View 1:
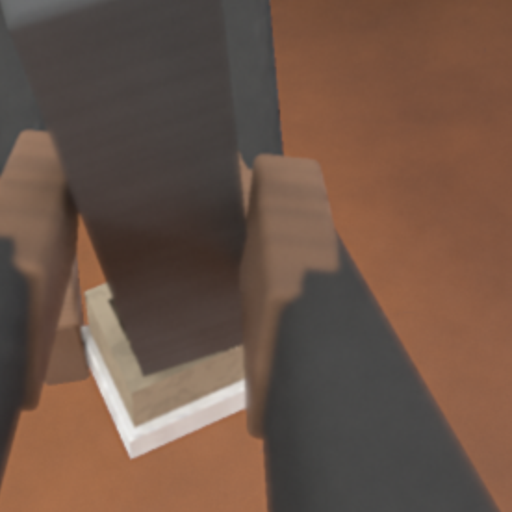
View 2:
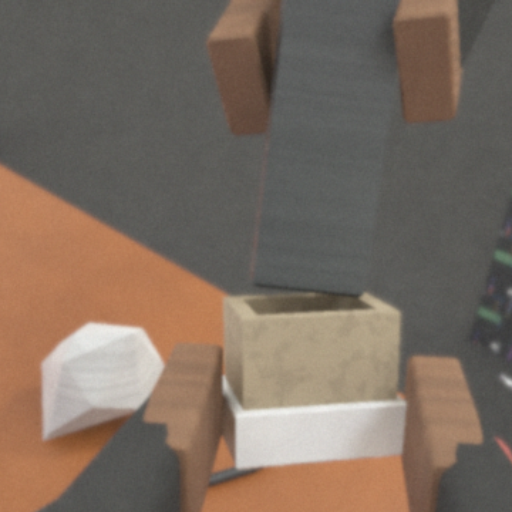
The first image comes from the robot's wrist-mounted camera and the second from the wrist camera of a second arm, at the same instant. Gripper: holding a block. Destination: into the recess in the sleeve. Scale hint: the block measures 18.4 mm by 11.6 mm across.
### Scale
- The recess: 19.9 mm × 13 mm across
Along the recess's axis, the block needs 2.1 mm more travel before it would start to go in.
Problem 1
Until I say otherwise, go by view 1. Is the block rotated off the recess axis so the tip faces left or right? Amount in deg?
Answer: 6.3° right
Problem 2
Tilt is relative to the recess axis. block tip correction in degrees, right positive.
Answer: -6.3
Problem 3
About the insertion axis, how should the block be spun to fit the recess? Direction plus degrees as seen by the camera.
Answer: CCW 8.4°
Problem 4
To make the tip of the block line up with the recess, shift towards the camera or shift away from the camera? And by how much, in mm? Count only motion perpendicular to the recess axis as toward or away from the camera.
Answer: 3.7 mm away
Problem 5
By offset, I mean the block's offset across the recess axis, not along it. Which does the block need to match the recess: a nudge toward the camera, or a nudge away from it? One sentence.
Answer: It needs a nudge away from the camera.
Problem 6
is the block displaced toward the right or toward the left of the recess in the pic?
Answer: toward the right
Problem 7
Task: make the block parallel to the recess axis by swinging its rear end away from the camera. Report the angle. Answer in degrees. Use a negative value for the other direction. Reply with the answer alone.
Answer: +3.5
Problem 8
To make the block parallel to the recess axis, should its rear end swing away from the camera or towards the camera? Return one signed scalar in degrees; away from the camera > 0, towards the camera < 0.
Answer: +3.5
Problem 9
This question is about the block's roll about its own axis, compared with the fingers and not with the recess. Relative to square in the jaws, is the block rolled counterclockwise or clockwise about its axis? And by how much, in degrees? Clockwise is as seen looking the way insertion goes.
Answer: 22.0° counterclockwise
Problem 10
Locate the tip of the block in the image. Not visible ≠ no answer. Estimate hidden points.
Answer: (189, 325)
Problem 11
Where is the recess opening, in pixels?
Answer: (181, 309)
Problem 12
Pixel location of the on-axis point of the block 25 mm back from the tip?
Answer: (172, 254)
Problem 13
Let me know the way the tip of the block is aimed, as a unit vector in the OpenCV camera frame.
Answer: [0.16, 0.55, 0.82]
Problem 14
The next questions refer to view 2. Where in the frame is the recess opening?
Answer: (307, 304)
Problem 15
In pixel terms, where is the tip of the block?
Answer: (304, 287)
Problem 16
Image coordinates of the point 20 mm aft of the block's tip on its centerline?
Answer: (319, 168)
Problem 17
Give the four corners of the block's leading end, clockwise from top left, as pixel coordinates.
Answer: (253, 277), (348, 288), (358, 298), (256, 286)
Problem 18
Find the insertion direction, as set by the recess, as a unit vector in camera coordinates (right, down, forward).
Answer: [0.00, 0.97, 0.24]
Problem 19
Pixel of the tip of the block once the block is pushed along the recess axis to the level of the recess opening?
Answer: (303, 299)
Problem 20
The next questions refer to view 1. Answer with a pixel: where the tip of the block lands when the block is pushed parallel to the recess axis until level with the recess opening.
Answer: (189, 331)
